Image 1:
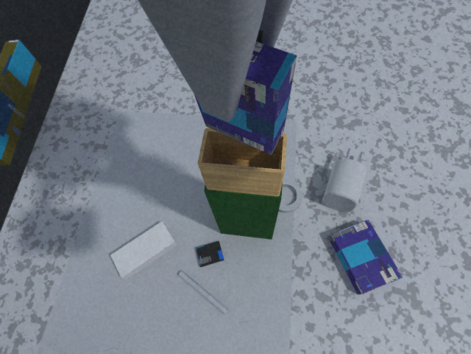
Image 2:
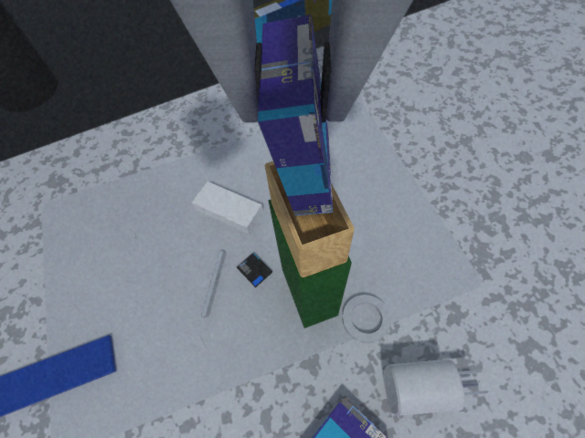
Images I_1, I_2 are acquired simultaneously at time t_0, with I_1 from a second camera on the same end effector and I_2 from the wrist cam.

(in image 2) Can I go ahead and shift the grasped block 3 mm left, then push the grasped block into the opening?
Not yet. Swing the grasped block's rear end 8 degrees right and 3 degrees away from the camera, pivoting on its lower end. Twist it 20 degrees counterclockwise, as seen from its rear end. Then make that move, and guide it straight in.

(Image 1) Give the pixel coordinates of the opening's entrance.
(242, 149)

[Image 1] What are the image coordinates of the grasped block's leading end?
(244, 128)

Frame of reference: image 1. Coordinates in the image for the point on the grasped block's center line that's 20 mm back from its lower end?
(242, 109)

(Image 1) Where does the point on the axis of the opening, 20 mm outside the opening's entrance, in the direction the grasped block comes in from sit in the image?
(241, 129)

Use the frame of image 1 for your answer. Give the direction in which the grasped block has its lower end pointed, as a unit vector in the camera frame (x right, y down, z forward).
[0.10, 0.29, 0.95]

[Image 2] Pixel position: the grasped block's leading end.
(312, 173)

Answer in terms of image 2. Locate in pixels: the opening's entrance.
(306, 195)

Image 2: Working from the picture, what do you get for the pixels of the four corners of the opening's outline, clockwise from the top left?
(269, 165), (311, 152), (349, 228), (302, 244)

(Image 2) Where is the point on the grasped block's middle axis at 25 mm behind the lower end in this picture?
(303, 136)

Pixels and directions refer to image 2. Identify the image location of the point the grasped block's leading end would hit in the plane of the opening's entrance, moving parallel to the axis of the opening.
(312, 195)

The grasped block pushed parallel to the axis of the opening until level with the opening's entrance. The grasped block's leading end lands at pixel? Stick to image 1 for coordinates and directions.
(245, 146)
